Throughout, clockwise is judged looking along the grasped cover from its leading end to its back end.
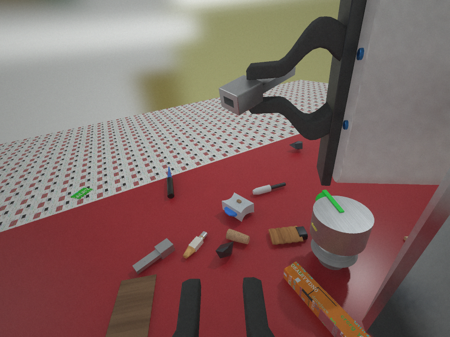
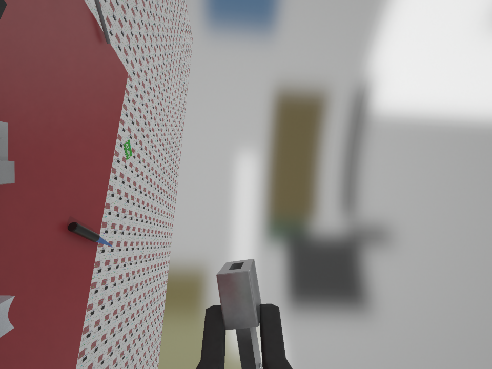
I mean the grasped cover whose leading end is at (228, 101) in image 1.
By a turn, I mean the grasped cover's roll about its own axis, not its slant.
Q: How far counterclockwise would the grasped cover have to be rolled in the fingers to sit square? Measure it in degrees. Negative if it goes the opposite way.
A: 9
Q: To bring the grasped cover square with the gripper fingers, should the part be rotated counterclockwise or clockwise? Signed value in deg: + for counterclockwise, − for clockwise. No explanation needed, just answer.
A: 9
